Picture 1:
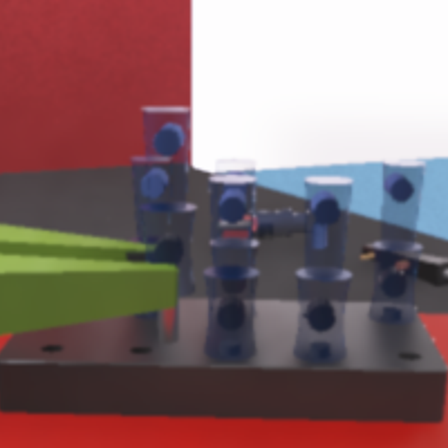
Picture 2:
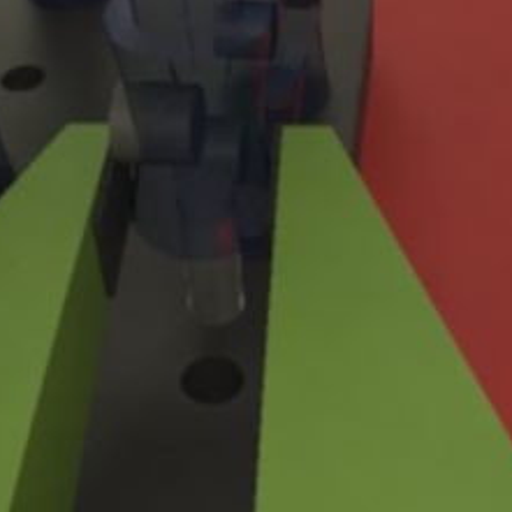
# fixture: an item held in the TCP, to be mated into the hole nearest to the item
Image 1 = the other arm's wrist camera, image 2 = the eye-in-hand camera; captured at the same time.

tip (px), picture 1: (168,340)
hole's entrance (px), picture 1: (141,350)
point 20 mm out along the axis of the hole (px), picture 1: (139,285)
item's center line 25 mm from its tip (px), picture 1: (168,258)
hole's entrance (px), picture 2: (212,380)
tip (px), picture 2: (216,306)
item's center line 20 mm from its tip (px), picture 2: (202,174)
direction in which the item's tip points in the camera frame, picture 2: [0.00, 0.84, 0.54]
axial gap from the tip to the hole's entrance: 3 mm
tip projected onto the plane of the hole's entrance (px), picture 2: (218,324)
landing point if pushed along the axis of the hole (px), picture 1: (169,350)
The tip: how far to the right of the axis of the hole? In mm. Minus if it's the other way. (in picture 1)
+8
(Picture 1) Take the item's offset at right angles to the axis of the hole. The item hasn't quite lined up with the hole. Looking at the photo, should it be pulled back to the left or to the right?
It should be pulled back to the left.
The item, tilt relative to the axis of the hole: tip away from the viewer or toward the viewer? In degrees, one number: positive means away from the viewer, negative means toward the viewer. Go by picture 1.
0
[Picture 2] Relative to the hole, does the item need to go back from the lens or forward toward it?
Forward toward the lens, 8 mm.
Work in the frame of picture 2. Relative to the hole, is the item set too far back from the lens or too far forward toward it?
Too far back from the lens, 8 mm.
